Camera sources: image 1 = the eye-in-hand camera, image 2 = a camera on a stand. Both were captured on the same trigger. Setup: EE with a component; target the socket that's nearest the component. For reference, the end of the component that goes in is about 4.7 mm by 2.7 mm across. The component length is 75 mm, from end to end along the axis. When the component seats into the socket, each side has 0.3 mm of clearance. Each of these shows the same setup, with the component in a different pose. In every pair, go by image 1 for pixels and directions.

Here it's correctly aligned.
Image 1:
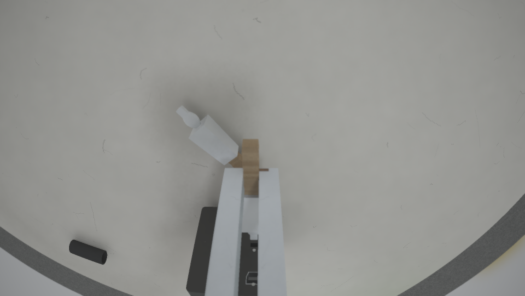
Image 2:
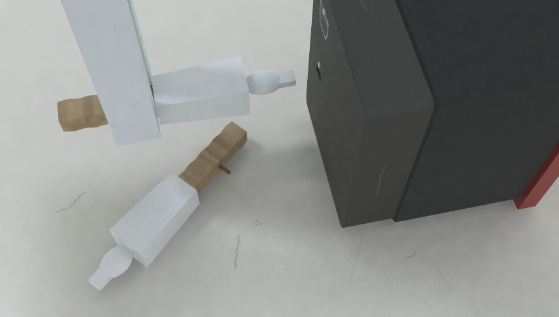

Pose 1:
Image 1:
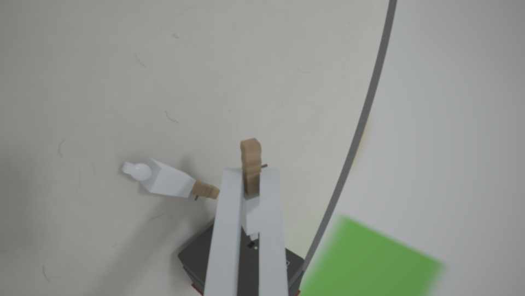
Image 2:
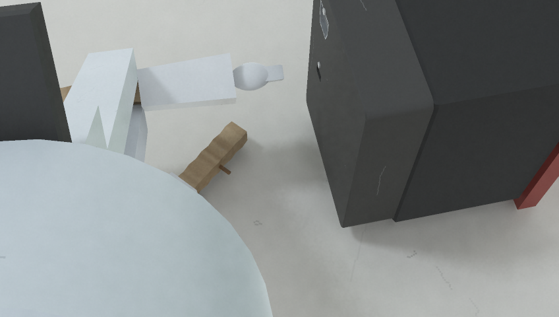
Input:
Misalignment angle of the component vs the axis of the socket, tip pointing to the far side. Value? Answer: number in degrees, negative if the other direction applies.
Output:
-1
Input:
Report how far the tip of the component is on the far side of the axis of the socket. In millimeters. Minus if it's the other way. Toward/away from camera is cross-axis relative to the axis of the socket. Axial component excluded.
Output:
-2.5
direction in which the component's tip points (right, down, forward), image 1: [0.00, 0.81, 0.58]
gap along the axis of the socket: 12.1 mm

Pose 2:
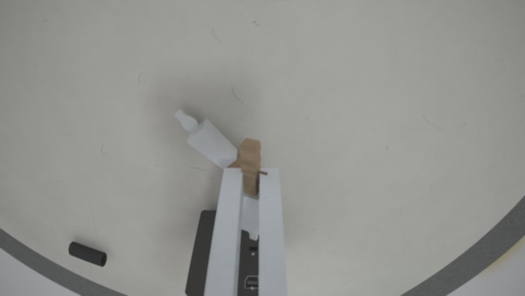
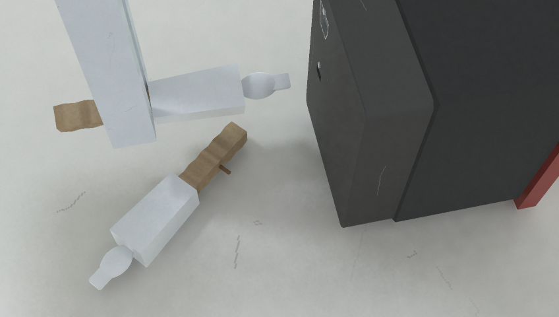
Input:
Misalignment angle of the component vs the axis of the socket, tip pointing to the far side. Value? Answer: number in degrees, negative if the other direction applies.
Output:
0
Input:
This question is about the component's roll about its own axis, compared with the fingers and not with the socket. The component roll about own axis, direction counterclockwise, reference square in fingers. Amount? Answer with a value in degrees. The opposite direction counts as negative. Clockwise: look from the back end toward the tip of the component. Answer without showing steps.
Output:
-22
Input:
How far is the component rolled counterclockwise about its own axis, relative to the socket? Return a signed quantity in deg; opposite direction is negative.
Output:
-22
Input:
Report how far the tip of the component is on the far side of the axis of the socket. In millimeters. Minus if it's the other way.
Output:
+2.1
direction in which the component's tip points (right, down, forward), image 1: [0.00, 0.81, 0.58]
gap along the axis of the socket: 9.7 mm

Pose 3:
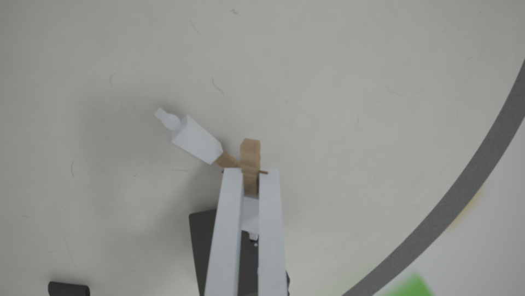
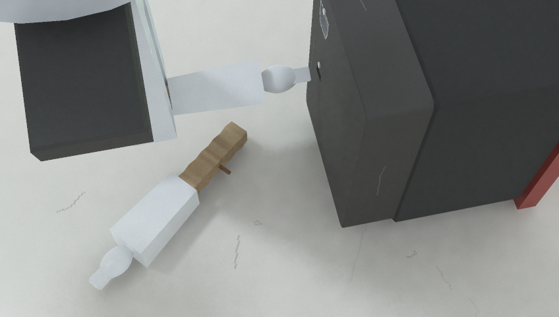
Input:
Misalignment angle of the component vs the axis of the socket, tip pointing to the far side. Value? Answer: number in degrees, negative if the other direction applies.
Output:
0
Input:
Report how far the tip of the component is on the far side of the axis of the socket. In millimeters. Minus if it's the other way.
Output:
-1.1
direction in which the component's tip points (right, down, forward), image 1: [0.00, 0.81, 0.58]
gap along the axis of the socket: 3.3 mm

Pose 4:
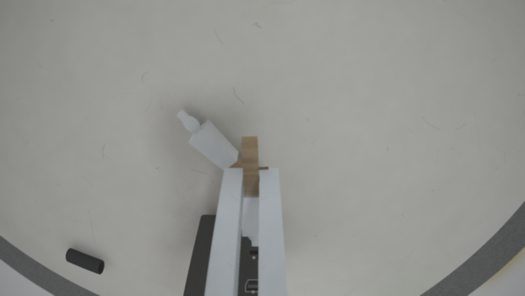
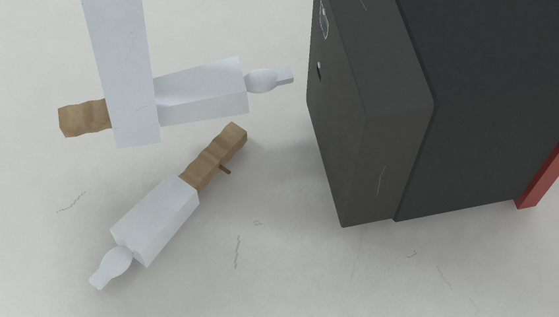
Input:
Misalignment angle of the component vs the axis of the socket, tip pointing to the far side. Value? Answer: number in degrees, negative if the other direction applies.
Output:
-2
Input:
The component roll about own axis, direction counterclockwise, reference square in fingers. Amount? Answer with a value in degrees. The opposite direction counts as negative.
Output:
0
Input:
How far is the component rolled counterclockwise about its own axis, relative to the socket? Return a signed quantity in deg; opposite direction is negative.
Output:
0
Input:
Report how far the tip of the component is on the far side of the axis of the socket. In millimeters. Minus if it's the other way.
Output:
-0.1
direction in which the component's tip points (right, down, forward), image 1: [0.02, 0.87, 0.49]
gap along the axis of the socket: 8.7 mm
